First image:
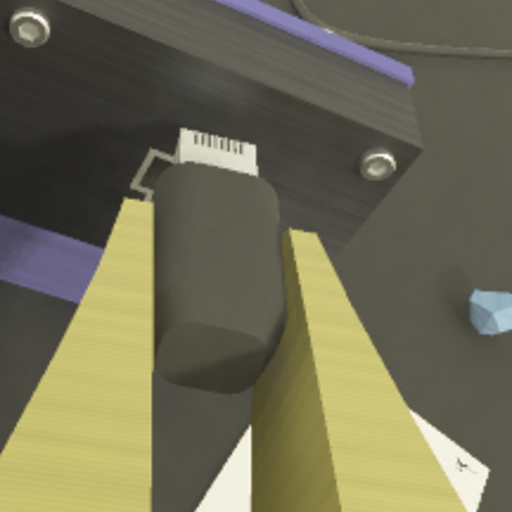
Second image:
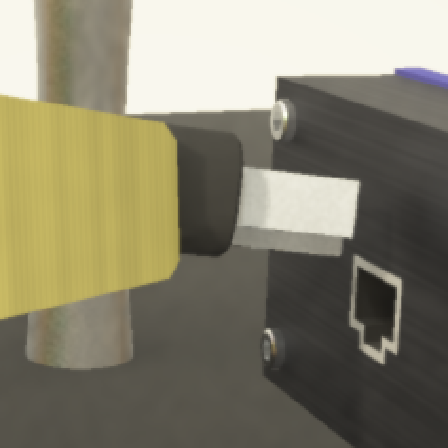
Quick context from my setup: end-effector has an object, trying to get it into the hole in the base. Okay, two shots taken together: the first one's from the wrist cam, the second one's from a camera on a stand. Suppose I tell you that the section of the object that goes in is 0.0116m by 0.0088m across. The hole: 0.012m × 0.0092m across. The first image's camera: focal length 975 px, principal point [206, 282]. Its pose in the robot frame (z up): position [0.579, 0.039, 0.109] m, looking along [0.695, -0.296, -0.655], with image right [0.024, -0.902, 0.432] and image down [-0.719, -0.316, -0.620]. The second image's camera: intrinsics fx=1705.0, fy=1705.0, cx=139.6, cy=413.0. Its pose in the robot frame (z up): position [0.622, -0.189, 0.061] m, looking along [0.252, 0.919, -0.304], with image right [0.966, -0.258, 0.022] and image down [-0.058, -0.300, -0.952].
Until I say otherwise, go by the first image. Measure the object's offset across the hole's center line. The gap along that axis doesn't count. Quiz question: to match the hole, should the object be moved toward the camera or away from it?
Away from it
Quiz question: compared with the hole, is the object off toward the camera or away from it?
Toward it
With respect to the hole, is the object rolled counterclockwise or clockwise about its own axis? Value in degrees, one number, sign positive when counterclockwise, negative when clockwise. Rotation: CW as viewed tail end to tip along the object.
11
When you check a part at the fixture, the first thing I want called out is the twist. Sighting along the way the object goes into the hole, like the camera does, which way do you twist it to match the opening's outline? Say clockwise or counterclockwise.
clockwise
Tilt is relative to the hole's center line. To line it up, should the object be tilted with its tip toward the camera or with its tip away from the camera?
Tilt it 9° with its tip toward the camera.
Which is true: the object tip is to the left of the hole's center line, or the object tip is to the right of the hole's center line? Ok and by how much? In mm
Right, 5 mm
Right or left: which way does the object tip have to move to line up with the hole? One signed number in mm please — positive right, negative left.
-5
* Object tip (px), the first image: [213, 154]
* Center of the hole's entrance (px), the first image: [179, 182]
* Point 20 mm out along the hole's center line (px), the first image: [176, 268]
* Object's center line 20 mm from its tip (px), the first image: [212, 228]
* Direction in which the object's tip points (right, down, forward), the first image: [0.01, -0.61, 0.79]
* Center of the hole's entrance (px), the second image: [375, 303]
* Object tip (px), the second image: [340, 210]
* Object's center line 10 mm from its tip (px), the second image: [260, 200]
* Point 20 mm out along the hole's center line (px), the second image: [221, 311]
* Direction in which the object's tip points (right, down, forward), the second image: [0.97, 0.08, 0.24]
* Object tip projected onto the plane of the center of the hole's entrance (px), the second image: [383, 208]
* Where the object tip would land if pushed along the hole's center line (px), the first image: [213, 132]
